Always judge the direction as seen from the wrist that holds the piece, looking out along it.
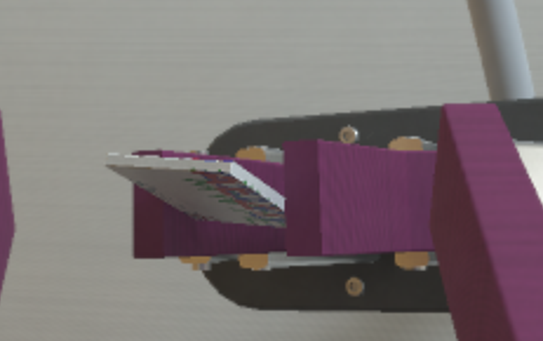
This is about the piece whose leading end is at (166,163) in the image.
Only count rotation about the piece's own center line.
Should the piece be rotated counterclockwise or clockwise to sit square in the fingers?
clockwise

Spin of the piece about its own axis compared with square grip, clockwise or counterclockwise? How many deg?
6° counterclockwise
